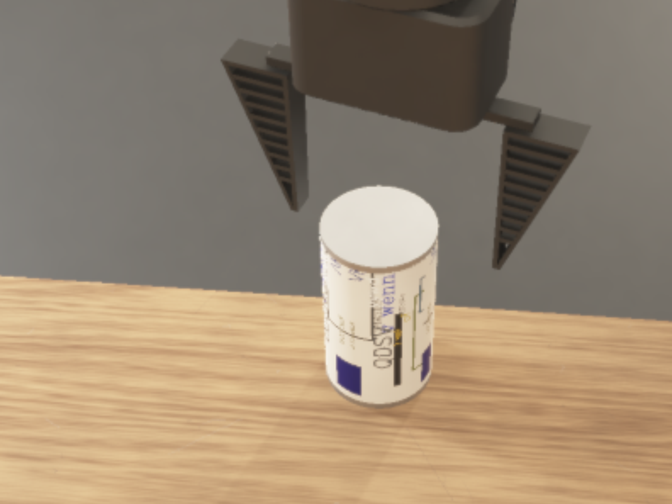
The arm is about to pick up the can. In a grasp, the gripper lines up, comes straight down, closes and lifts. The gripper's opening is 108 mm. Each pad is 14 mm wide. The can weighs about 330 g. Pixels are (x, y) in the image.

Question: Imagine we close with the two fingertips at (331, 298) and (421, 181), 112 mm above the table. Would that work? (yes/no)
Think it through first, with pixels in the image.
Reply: Way in: clear.
The fingers overlap it by 10 mm from their tips.
Width at the pads: 65 mm
Once gripped, the pads press on it head-on.
Weight: about 330 g
Center of mass: (379, 300), 1 mm horizontally from the middle of where it's gripped
The pads can hold that.
Answer: yes
